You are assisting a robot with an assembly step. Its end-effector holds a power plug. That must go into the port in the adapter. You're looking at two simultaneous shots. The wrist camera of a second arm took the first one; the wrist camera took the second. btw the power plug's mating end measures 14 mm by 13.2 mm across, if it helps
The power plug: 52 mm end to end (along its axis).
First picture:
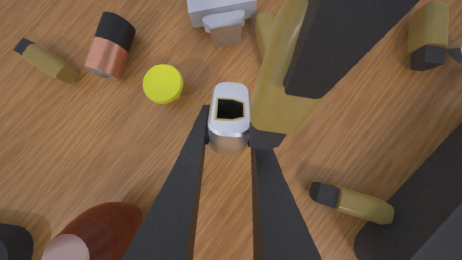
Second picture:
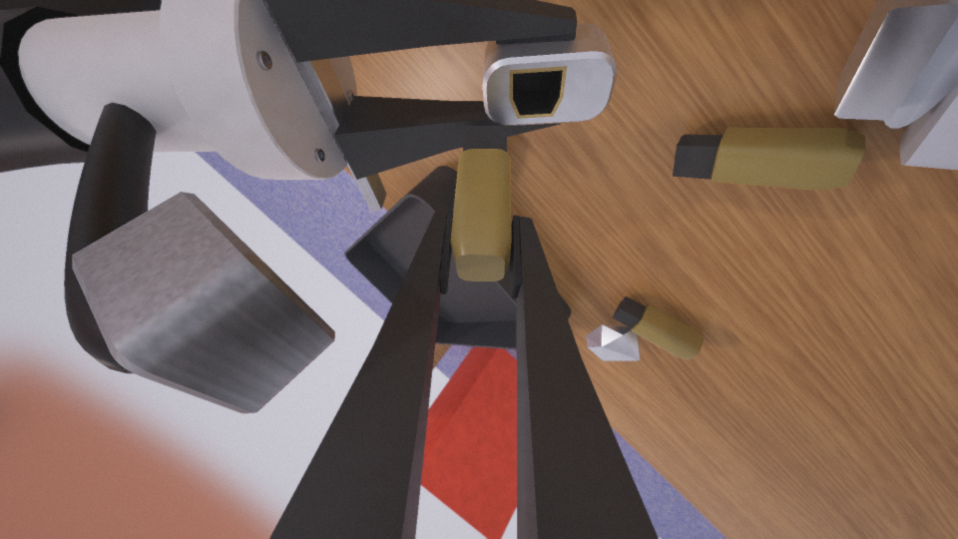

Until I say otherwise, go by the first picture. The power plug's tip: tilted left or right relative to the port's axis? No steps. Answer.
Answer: Left
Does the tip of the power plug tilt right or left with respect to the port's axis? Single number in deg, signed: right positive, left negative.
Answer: -3
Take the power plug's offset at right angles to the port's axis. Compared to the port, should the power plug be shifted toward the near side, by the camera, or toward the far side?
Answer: Toward the far side, 13.5 mm.
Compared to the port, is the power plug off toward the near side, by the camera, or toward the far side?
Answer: Toward the near side, 13.5 mm.
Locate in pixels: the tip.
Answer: (263, 136)
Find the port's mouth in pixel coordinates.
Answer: (230, 108)
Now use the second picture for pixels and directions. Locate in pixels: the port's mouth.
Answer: (536, 94)
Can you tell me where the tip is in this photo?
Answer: (486, 141)
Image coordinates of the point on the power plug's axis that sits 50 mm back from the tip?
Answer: (480, 262)
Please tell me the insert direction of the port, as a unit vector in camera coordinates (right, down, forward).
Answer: [0.05, -0.84, 0.55]
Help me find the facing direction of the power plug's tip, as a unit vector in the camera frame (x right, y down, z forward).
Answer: [0.05, -0.87, 0.50]
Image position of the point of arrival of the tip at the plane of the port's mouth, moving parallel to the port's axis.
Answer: (486, 140)
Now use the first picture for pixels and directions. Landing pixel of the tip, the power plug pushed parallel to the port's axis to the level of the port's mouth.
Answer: (263, 136)
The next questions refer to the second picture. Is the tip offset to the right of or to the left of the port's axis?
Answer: Left
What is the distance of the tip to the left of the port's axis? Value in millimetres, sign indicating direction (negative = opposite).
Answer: 16.8
